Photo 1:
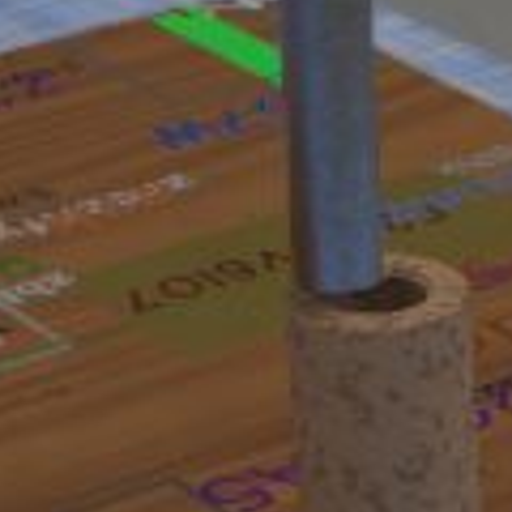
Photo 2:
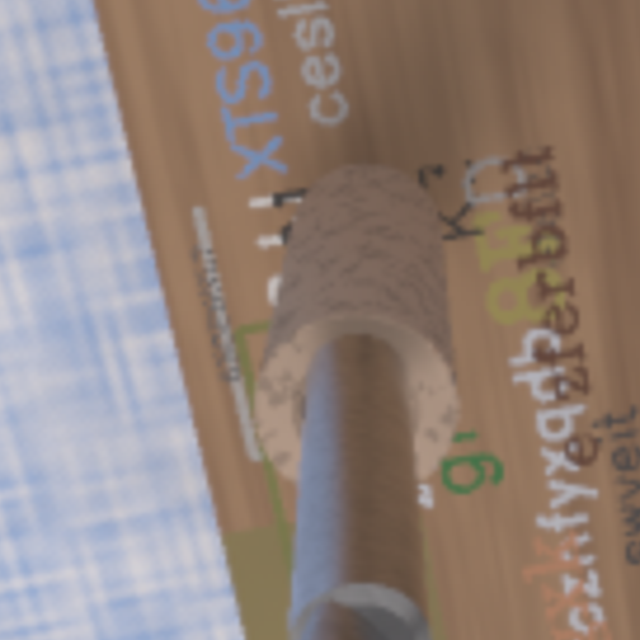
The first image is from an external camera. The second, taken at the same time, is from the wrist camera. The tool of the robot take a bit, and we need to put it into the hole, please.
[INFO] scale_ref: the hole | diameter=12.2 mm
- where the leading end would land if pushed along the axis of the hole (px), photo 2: (357, 371)
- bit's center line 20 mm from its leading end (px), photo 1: (331, 131)
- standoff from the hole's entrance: 1.9 mm
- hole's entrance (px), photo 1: (376, 289)
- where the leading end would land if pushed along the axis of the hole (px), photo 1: (340, 297)
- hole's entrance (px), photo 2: (356, 411)
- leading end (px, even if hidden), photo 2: (357, 377)
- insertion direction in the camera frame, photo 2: [-0.05, -0.31, 0.95]

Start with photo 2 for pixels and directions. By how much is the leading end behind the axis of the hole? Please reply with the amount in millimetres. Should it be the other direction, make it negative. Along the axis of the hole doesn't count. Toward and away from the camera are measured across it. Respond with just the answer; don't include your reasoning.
-4.6

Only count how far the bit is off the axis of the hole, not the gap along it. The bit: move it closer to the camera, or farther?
Farther
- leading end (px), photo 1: (339, 283)
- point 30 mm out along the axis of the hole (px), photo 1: (361, 64)

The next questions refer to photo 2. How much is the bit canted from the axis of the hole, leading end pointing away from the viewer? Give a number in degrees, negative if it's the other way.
-2

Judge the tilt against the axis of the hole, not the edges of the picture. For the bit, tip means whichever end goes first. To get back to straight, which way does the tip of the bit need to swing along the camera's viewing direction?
Away from the camera
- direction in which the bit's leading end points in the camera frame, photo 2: [-0.08, -0.34, 0.94]

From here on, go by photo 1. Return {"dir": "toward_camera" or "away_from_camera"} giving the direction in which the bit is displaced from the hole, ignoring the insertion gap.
{"dir": "toward_camera"}

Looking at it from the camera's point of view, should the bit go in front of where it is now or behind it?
behind
